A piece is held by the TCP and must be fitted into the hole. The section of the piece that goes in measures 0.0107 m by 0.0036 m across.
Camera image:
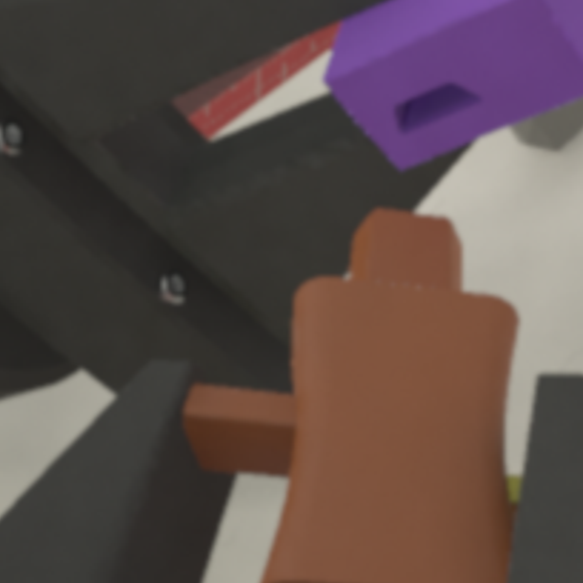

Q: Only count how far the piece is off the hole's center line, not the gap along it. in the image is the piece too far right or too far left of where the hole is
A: too far right

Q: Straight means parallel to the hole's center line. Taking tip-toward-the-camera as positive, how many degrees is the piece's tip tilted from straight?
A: -12 degrees

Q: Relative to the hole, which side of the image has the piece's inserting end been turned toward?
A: Left

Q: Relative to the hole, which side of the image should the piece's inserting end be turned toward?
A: Right

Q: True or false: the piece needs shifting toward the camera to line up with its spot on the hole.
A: False

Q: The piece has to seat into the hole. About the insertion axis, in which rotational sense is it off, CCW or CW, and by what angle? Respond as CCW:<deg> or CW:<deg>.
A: CW:41
